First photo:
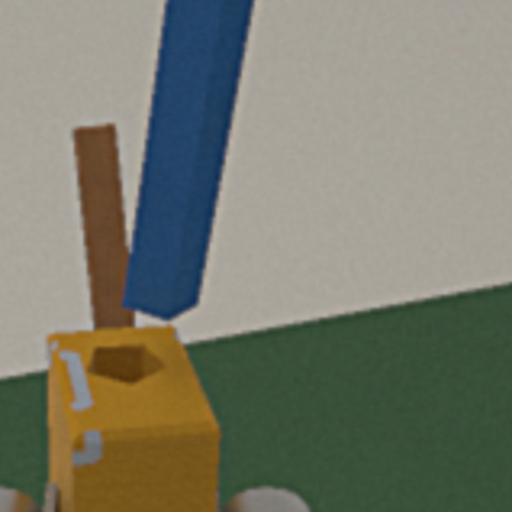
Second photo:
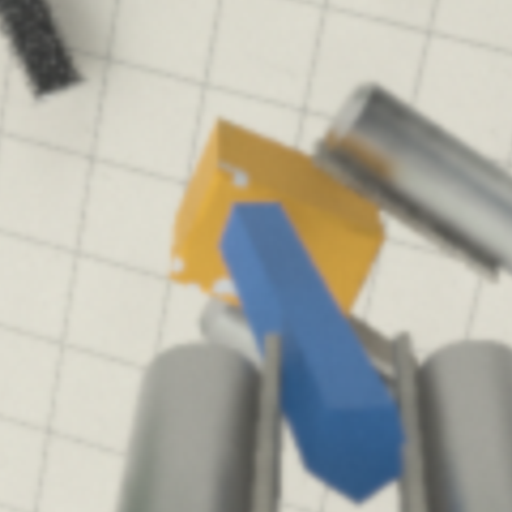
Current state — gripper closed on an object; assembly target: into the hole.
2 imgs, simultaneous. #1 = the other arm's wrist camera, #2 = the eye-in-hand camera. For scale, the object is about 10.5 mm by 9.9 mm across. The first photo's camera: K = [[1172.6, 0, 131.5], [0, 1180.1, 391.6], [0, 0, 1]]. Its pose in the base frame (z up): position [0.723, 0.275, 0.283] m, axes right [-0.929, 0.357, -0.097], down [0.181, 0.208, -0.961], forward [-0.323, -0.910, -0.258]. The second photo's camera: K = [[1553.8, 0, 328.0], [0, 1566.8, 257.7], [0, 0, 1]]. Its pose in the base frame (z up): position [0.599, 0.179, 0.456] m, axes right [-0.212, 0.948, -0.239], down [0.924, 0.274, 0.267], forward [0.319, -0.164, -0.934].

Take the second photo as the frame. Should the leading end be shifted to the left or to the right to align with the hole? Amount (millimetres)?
0.3 mm right
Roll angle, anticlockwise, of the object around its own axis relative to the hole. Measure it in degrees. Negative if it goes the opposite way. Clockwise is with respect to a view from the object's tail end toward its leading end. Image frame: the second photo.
+3
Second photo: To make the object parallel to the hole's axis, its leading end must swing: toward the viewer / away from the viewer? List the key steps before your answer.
If it were straight, the object would be seen about 19° from end-on
It's seen about 17° from end-on
Its tail end leans 19 - 17 = 2° toward the viewer, so its leading end points away from the viewer
Final answer: Toward
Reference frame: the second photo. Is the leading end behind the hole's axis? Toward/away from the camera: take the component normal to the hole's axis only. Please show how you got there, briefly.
The second photo: leading end at (255, 233), hole at (259, 252)
The first photo: leading end at (157, 299), hole at (124, 362)
Let g be the gap along the axis, d the offset away from the second photo's camera, and s the offset to the right in the second photo
s ≈ -0.3 mm
In the second photo it looks -2.6 mm out along the axis: 0.34 g + 0.94 d = -2.6
In the first photo it looks 8.4 mm out along the axis: 0.86 g - 0.3 d - 0.4 s = 8.4
Solving: g = 7.7 mm, d = -5.5 mm
Final answer: No
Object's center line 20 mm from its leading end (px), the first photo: (180, 158)
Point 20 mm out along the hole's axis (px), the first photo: (126, 222)
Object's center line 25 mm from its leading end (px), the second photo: (281, 287)
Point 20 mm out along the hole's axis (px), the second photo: (262, 302)
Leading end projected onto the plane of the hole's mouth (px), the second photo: (254, 216)
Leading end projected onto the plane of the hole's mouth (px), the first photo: (155, 350)
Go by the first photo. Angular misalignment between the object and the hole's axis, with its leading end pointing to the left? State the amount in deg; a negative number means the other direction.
+6
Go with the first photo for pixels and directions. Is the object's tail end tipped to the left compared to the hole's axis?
No
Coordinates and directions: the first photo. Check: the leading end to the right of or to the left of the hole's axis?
Right
